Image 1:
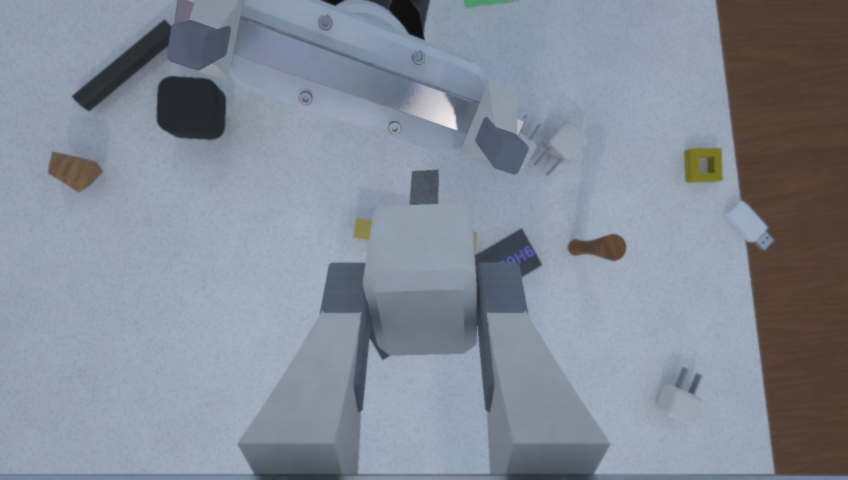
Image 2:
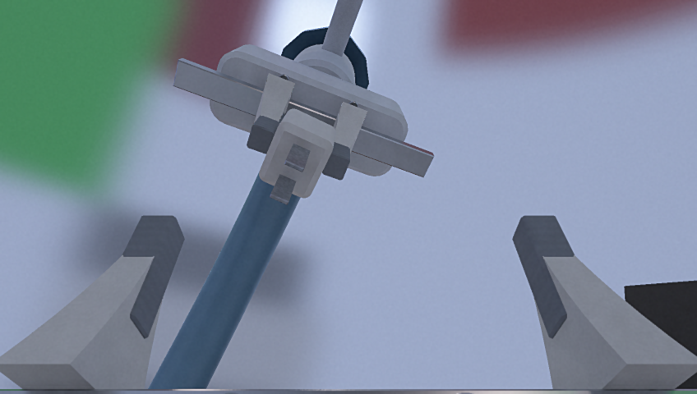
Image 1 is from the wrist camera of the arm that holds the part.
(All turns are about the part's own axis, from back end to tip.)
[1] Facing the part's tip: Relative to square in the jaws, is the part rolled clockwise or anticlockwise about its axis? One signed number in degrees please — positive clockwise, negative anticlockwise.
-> 5
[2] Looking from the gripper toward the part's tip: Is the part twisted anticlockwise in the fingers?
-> Yes
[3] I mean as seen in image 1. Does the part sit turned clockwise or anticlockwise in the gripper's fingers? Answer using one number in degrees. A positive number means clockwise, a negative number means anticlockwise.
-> -5
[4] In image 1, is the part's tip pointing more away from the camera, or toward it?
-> Away
